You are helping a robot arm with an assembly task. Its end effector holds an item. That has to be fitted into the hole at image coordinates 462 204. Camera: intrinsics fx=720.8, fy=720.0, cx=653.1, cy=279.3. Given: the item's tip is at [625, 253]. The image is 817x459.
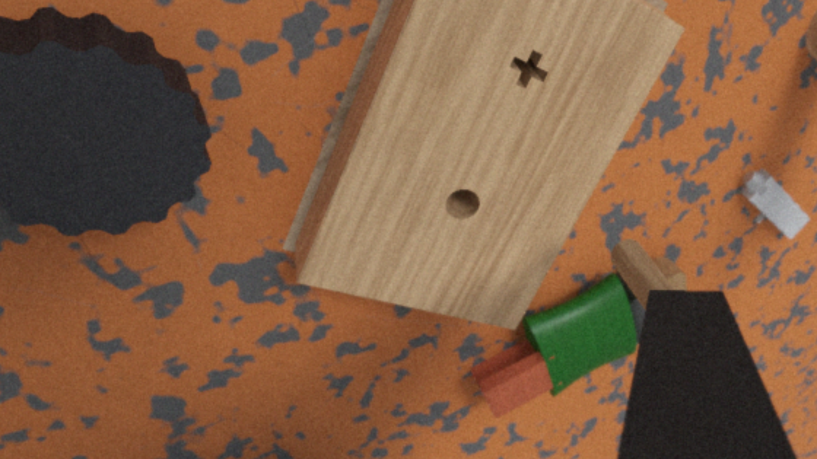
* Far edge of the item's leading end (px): [631, 265]
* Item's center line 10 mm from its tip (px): [645, 279]
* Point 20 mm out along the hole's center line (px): [482, 253]
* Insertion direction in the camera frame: [-0.39, -0.56, 0.73]
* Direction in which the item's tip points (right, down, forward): [-0.41, -0.54, 0.74]
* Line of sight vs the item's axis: 40 degrees
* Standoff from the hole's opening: 23.7 mm
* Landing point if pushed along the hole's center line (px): [589, 199]
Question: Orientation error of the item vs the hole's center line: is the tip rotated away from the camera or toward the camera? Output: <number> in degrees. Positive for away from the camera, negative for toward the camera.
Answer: 1
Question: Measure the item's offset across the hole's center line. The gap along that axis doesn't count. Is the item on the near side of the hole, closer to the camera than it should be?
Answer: No
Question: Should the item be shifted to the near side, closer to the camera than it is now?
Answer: Yes
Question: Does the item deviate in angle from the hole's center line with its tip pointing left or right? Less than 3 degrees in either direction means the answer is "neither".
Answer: neither
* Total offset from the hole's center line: 29.1 mm
